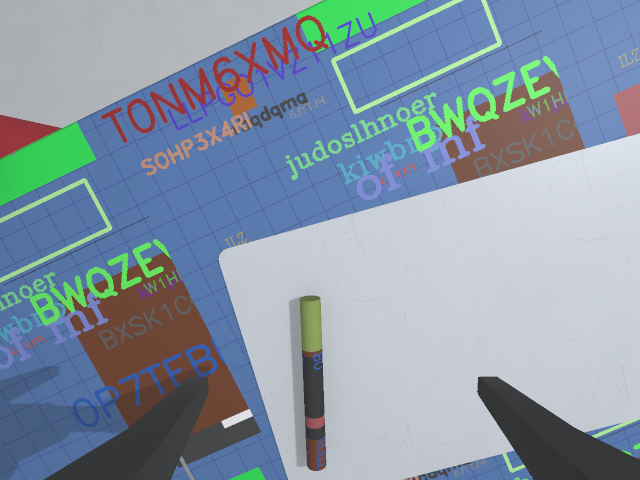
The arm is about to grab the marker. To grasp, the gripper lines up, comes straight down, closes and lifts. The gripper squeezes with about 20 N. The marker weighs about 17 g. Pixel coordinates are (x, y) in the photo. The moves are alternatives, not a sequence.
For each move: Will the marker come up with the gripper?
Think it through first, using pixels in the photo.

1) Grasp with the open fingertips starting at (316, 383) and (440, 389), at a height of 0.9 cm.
Way in: a finger hits the marker at (313, 383).
Answer: No

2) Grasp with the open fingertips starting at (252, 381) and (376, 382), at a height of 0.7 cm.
Way in: clear.
The fingers overlap it by 0.9 cm from their tips.
Width at the pads: 1.5 cm
Once gripped, the pads press on it head-on.
Weight: about 17 g
Center of mass: (313, 383), 0.0 cm horizontally from the middle of where it's gripped
The pads can hold that.
Answer: Yes

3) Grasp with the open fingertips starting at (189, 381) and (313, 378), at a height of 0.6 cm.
Way in: a finger hits the marker at (313, 387).
Answer: No
